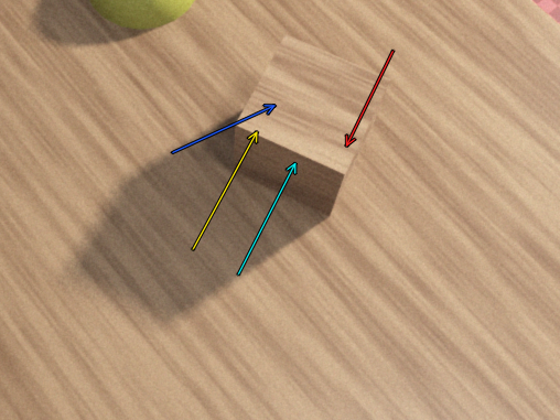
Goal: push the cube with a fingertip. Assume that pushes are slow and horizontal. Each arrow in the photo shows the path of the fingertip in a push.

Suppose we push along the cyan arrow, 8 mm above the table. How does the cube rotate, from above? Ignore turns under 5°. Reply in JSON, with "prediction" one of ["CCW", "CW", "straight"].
{"prediction": "straight"}
